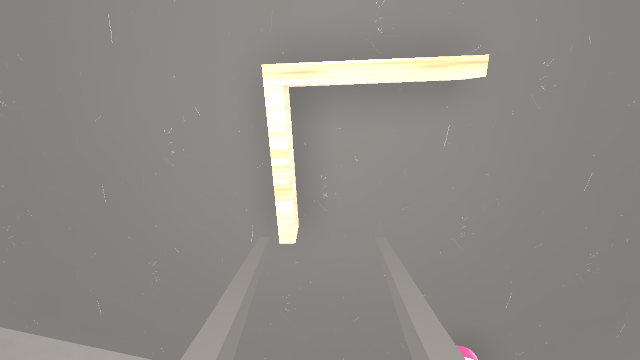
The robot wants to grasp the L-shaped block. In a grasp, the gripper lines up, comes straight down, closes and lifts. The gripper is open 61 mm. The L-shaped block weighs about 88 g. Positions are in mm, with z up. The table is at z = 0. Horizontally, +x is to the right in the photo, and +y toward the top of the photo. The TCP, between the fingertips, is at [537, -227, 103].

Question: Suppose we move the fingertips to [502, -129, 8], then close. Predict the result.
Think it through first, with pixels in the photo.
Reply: Open fingertips: [242, 74] and [316, 73]
Their height above the table: 8 mm
Way in: a finger hits the L-shaped block at [322, 67].
Answer: A finger hits the L-shaped block on the way in.

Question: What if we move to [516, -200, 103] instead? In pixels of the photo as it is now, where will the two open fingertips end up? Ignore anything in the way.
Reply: [228, 196] and [338, 196]

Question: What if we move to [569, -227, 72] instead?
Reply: [323, 217] and [410, 216]
